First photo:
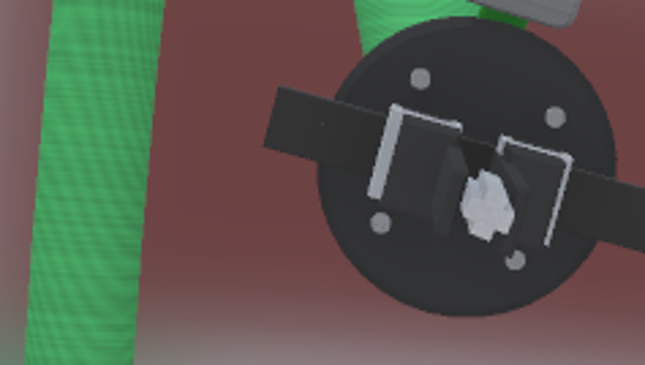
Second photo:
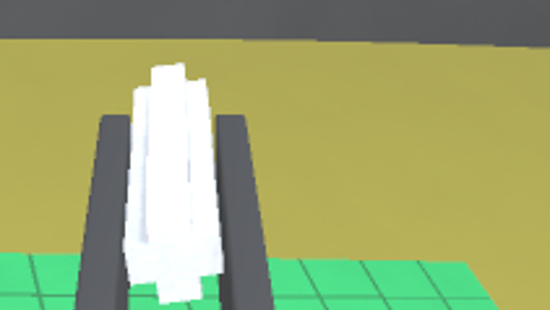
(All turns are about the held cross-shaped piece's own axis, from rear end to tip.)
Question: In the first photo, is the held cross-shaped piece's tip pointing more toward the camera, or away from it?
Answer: toward
